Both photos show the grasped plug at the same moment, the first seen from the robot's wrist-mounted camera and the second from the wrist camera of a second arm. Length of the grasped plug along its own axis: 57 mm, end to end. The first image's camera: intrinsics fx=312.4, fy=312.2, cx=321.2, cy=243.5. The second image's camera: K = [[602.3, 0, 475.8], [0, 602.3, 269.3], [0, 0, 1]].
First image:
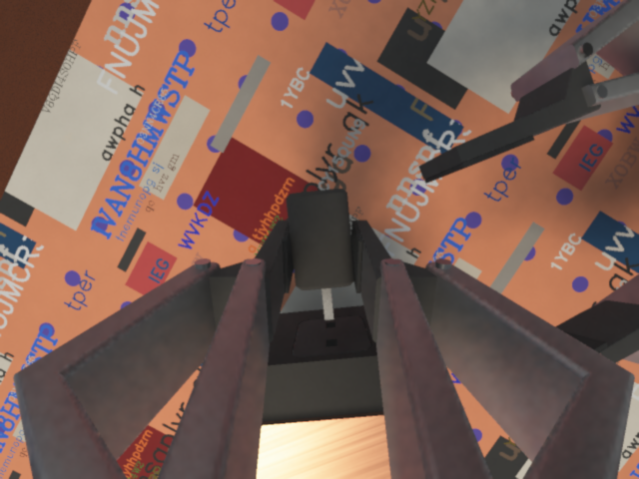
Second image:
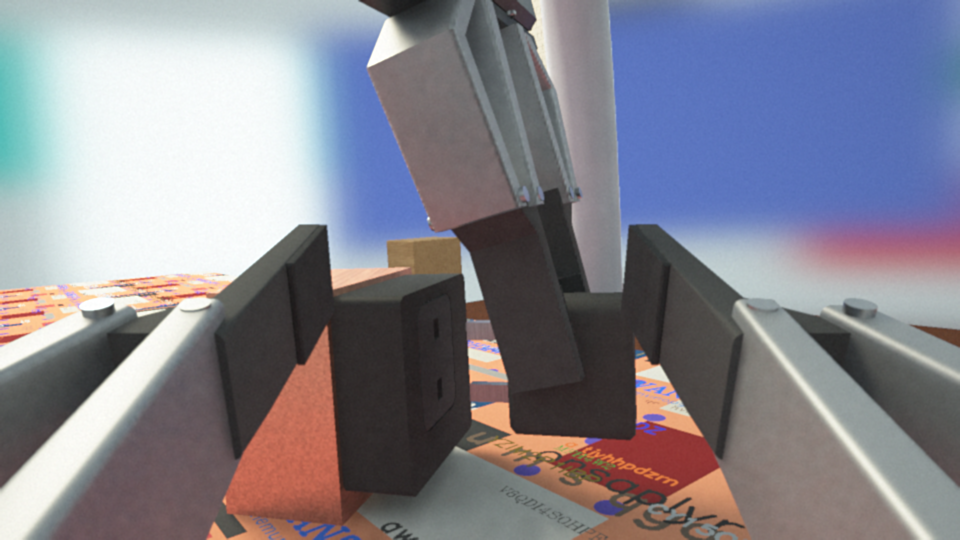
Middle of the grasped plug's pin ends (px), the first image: (329, 310)
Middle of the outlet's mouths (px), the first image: (330, 333)
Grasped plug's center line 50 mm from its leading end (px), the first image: (318, 207)
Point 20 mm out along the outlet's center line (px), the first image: (326, 293)
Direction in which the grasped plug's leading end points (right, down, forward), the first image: [0.10, 0.99, 0.11]
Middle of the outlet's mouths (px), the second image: (438, 359)
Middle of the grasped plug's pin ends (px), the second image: (468, 360)
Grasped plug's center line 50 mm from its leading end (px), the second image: (613, 363)
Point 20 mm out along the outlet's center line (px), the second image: (491, 360)
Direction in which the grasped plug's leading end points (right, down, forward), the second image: [-0.96, 0.02, 0.28]
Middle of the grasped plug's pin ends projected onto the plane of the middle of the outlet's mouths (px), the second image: (437, 360)
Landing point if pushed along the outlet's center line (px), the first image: (331, 332)
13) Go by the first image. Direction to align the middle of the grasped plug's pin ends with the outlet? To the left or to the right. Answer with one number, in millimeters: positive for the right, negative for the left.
-0.2
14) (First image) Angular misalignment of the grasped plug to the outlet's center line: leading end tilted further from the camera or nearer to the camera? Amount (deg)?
0°
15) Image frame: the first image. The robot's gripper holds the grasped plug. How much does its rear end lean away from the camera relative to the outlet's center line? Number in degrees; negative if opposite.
0
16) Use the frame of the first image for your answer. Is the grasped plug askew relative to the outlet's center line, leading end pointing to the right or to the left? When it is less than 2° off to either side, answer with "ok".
ok
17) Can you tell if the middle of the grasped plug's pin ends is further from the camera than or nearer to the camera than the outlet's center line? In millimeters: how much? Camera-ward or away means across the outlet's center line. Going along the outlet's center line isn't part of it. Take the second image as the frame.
Nearer, 0.1 mm
